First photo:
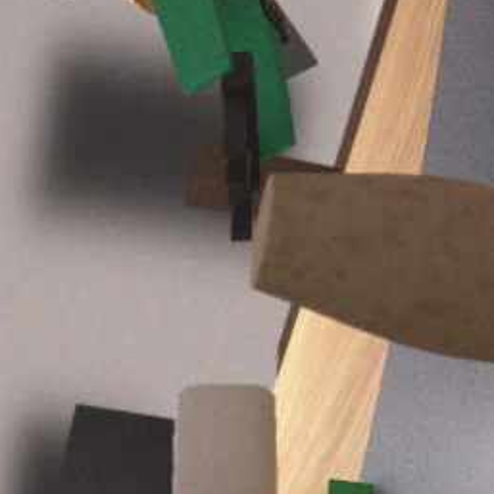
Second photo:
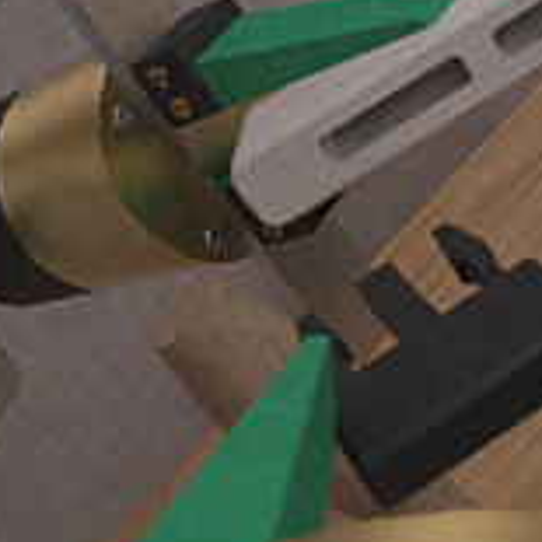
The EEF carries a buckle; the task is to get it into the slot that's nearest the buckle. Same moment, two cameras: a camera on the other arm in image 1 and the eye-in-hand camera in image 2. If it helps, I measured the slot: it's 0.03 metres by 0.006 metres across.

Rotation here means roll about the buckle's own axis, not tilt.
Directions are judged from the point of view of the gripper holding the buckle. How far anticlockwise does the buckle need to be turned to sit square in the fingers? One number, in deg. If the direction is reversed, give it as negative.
-26.7

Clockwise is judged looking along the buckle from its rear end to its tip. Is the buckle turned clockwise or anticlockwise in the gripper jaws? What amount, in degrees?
Anticlockwise, 26.7°

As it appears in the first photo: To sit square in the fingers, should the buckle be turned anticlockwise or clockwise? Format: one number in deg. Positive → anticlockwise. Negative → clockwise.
26.7

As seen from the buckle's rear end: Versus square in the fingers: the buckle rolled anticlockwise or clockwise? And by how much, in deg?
Anticlockwise, 26.7°
